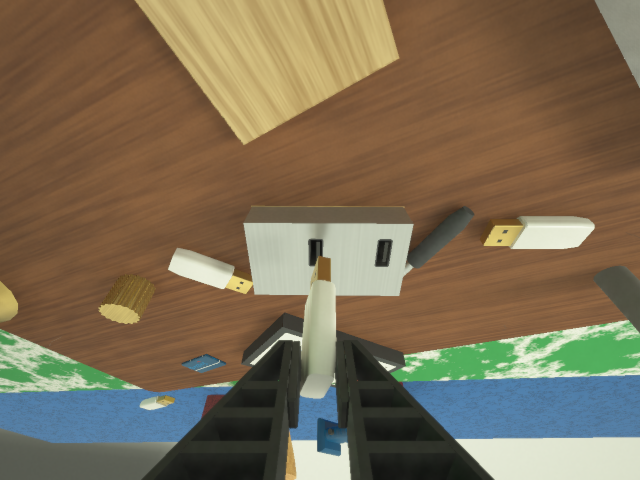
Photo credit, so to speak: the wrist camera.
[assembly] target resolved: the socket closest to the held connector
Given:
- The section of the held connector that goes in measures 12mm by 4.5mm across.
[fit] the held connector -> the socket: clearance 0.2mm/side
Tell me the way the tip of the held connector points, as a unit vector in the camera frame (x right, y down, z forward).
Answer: [0.03, -0.62, 0.78]
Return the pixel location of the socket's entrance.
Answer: (315, 253)
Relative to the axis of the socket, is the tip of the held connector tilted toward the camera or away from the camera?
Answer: Toward
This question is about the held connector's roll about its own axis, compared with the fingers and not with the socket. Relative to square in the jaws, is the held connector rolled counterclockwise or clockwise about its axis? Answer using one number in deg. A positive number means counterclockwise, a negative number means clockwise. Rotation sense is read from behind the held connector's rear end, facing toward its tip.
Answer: -14
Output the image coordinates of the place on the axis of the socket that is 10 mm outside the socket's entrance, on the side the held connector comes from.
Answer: (315, 268)
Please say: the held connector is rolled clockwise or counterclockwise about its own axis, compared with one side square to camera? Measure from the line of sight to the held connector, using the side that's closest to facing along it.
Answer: Clockwise
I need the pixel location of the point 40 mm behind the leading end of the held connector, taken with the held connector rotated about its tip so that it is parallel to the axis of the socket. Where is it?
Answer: (319, 374)
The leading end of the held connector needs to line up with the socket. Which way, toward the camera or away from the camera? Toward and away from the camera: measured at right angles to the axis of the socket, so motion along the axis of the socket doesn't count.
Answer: Away
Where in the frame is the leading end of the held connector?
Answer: (320, 268)
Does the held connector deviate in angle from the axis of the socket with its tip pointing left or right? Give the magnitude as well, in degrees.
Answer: Right, 1°
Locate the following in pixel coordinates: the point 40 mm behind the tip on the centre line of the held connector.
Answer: (316, 385)
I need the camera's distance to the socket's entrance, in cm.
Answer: 11.1 cm
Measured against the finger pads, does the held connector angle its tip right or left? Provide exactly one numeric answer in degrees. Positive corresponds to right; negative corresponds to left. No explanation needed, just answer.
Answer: +2
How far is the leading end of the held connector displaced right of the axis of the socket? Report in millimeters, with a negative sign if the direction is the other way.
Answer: +1.9
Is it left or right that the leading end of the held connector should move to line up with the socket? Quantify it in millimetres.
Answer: Left, 1.9 mm
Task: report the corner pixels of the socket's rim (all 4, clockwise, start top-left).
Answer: (309, 239), (322, 239), (321, 265), (309, 265)
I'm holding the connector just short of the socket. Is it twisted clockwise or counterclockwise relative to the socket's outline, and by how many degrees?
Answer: Clockwise, 14 degrees.
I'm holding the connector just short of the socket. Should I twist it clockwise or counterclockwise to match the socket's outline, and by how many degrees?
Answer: Counterclockwise, 14 degrees.
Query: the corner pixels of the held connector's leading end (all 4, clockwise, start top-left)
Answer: (318, 255), (331, 257), (322, 281), (310, 278)
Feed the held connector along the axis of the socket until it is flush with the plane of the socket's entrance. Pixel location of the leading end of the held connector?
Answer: (320, 248)
